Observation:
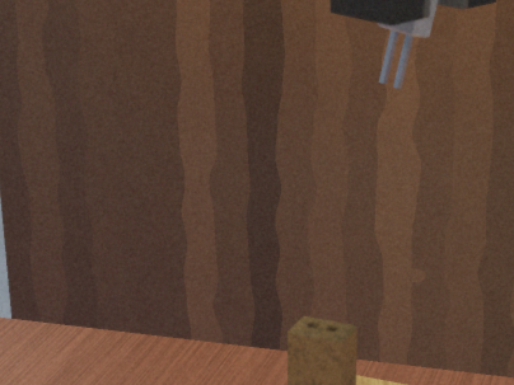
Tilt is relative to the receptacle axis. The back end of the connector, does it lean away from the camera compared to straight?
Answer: Yes

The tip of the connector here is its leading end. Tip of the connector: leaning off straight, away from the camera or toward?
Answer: Toward

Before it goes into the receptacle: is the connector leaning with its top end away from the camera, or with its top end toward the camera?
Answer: away

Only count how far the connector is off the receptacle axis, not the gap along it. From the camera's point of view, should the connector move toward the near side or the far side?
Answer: Toward the near side.

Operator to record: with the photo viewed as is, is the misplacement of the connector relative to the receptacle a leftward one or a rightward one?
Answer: Rightward

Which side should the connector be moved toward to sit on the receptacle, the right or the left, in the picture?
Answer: left

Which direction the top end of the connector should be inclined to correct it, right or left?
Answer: It should be inclined to the left.
